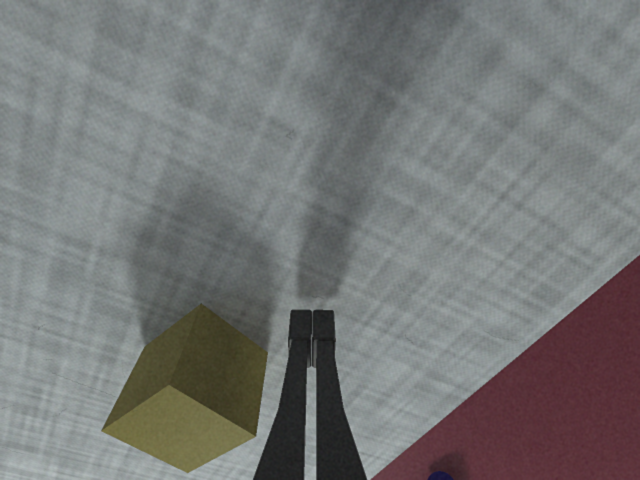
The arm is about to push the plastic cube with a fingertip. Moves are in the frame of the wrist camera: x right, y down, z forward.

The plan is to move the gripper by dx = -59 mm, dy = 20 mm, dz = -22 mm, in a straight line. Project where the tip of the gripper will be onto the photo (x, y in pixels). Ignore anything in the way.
(121, 404)

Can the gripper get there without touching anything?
No.

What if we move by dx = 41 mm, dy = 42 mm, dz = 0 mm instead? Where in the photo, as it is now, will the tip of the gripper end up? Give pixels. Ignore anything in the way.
(422, 436)

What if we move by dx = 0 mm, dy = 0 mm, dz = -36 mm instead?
(309, 354)

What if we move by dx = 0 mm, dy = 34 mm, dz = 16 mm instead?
(312, 396)

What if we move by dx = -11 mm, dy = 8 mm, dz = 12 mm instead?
(284, 336)
